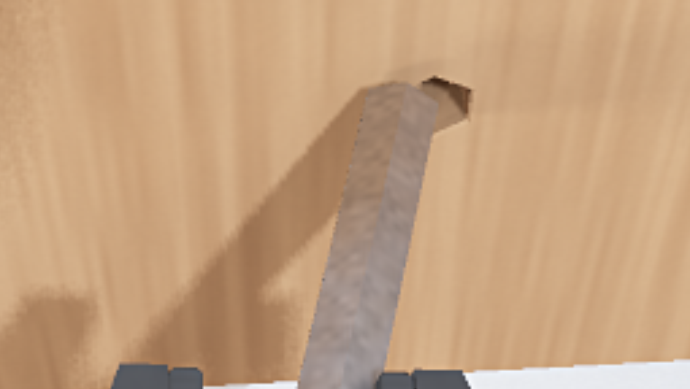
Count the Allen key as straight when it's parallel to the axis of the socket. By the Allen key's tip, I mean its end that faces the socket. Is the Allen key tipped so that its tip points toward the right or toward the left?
Its tip points toward the right.
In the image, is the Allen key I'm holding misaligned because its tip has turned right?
Yes
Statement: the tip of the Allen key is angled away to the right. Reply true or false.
true
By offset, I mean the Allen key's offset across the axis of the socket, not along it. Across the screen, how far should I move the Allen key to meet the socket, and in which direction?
2.4 mm to the right
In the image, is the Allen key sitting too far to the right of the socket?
No
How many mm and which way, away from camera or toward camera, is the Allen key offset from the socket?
2.9 mm toward the camera.
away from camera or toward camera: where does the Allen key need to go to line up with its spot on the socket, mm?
away from camera, 2.9 mm
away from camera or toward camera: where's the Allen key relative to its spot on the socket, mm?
toward camera, 2.9 mm
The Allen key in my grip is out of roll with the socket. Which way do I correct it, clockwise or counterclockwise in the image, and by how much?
Counterclockwise, by 8°.
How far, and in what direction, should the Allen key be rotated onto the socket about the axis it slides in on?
8 degrees counterclockwise
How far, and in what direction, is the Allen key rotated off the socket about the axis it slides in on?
8 degrees clockwise
